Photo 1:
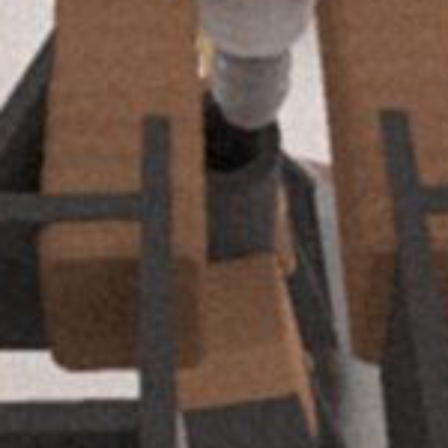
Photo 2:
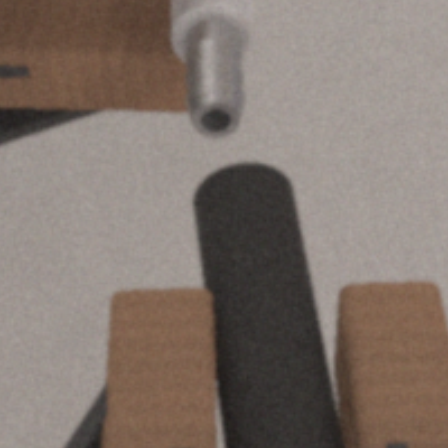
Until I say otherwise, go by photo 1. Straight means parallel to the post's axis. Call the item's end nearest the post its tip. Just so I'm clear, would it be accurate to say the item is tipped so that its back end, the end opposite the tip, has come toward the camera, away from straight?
No
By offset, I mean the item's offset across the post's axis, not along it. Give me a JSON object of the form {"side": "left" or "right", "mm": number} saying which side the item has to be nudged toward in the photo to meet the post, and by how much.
{"side": "right", "mm": 2.2}
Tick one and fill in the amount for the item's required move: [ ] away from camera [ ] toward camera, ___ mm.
Toward camera, 2.3 mm
